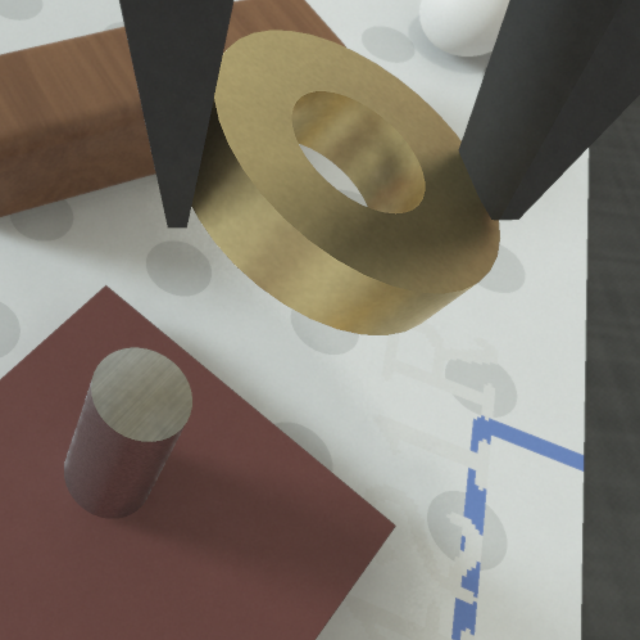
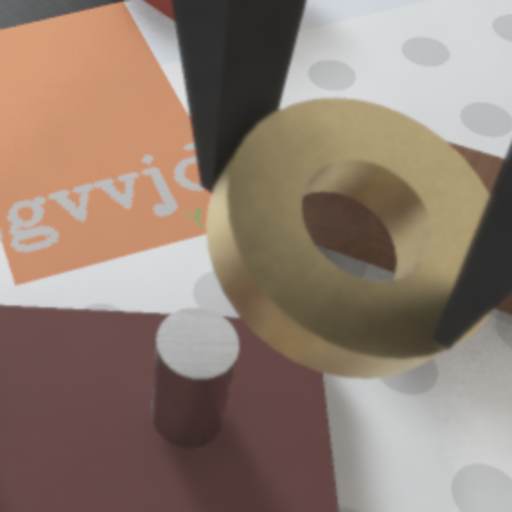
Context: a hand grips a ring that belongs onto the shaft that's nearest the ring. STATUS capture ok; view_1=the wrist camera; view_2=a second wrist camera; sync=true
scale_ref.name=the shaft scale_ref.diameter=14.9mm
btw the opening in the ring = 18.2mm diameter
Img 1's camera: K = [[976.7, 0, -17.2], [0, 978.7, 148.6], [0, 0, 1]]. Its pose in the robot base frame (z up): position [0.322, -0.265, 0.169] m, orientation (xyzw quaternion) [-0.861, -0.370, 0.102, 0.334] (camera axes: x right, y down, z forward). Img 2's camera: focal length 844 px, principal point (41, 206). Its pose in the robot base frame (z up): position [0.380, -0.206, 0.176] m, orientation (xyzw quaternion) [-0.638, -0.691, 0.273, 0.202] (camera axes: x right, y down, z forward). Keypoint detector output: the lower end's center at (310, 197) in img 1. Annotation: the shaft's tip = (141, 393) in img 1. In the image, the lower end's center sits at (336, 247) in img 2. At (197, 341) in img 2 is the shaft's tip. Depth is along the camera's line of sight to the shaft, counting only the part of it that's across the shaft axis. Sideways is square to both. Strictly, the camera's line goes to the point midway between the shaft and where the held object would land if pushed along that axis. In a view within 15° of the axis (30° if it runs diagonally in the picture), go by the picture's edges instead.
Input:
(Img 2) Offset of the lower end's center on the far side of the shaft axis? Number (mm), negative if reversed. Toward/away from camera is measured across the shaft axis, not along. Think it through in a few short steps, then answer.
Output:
Img 2: lower end at (336, 247), shaft at (197, 341)
Img 1: lower end at (310, 197), shaft at (141, 393)
Let g be the gap along the axis, d the offset away from img 2's camera, and s the offset to the right in img 2
s ≈ 17.7 mm
In img 2 it looks 16.7 mm out along the axis: 0.51 g + 0.85 d - 0.09 s = 16.7
In img 1 it looks 9.6 mm across the axis (right is positive): -0.84 d + 0.54 s = 9.6
Solving: g = 36.0 mm, d = 0.0 mm
Answer: 0.0
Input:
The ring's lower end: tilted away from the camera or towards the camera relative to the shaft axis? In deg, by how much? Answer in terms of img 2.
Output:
9 degrees away
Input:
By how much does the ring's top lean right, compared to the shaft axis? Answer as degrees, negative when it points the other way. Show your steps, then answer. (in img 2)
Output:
Lower end at (336, 247)
10 mm back along its center line: (368, 217)
If it were straight, that would be at (350, 203)
The difference has a component of 19.8 px right
At about 7.87 px/mm, that's 19.8 / 7.87 = 2.5 mm
Its top leans asin(2.5 / 10) = 14° that way, so its lower end points left
Answer: +14
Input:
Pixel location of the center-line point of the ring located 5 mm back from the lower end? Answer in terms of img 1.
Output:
(334, 173)
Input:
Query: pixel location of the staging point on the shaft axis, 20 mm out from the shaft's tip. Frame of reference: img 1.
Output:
(171, 322)
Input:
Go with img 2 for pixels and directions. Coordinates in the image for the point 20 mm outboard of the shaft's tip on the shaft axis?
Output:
(206, 279)
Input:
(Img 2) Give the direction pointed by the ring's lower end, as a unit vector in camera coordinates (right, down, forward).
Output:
[-0.12, 0.44, 0.89]
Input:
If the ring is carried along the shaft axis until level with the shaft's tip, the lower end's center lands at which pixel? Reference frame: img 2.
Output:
(295, 368)
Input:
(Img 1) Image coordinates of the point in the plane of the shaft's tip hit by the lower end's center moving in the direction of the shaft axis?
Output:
(233, 341)
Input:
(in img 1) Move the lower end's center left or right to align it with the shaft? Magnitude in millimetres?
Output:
8.7 mm left
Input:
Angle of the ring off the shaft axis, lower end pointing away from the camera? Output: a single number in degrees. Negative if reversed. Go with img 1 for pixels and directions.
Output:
-9
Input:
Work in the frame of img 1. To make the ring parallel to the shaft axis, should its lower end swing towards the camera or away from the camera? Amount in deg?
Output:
9 degrees away
